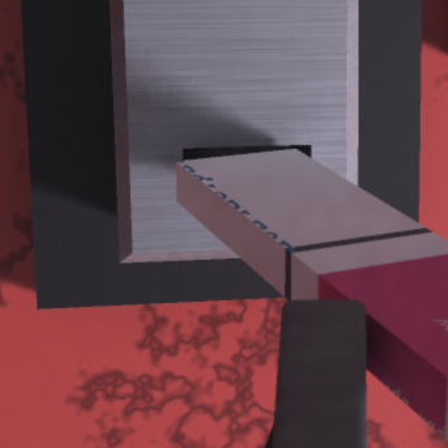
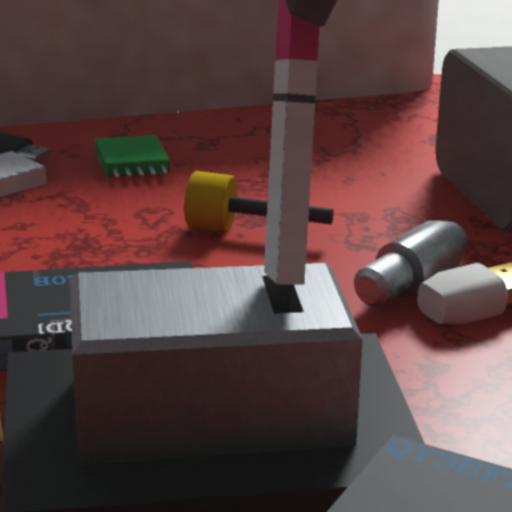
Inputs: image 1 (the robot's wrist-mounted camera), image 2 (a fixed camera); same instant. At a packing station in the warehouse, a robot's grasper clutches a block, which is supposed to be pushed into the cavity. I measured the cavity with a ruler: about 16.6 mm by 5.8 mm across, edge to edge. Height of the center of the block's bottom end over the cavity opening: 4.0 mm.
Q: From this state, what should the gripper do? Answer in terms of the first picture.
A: Swing the block's back end 17.8° to the left and 4.6° toward the top of the picture, pivoting on its tip. Shift the block 1.6 mm to the right. Then push it straight in.
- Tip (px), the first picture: [237, 174]
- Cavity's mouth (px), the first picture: [247, 168]
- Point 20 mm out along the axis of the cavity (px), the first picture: [260, 204]
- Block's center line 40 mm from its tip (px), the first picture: [388, 284]
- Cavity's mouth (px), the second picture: [282, 293]
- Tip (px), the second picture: [283, 278]
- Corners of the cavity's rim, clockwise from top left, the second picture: [261, 275], [290, 274], [304, 312], [273, 313]
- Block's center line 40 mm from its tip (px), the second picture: [295, 65]
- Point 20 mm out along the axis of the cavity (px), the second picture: [285, 197]
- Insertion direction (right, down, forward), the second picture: [-0.06, 0.88, 0.46]
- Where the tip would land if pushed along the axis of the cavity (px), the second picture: [283, 297]
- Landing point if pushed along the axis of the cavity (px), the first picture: [235, 168]
